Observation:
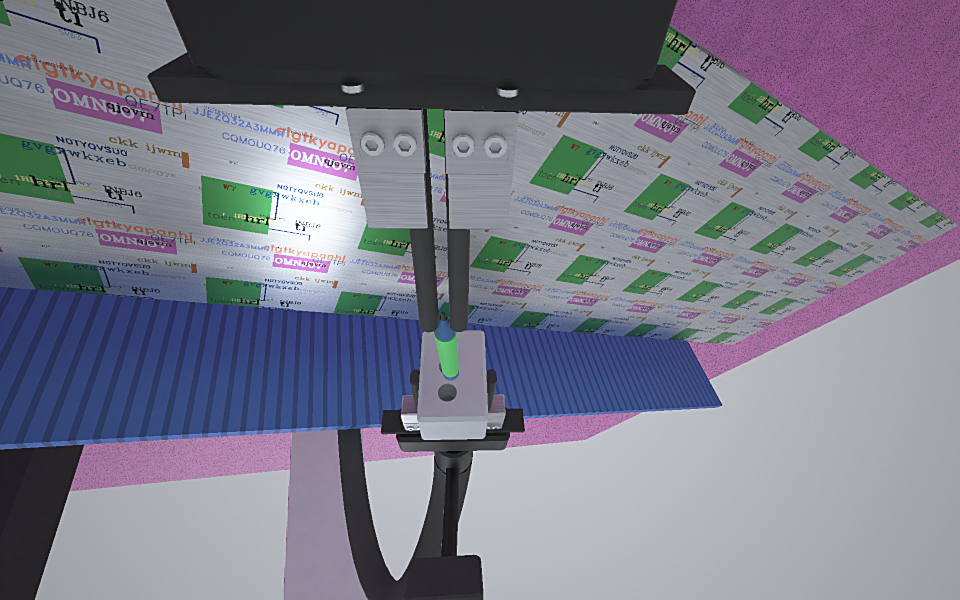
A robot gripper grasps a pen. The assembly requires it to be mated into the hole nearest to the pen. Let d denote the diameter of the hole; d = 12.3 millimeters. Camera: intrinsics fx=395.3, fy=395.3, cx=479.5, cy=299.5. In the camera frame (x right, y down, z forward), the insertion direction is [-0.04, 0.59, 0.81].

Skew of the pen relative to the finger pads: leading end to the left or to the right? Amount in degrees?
right, 1°

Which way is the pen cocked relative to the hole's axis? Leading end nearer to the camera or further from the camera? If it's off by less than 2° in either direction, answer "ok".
further

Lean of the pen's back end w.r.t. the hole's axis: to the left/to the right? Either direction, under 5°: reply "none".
none

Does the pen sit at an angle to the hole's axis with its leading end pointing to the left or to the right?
right
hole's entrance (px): (447,392)
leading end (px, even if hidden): (451,373)
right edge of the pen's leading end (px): (457,372)
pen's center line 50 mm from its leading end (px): (447,346)
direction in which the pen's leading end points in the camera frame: [-0.03, 0.42, 0.91]
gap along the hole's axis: 26 mm
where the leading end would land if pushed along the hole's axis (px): (451,391)
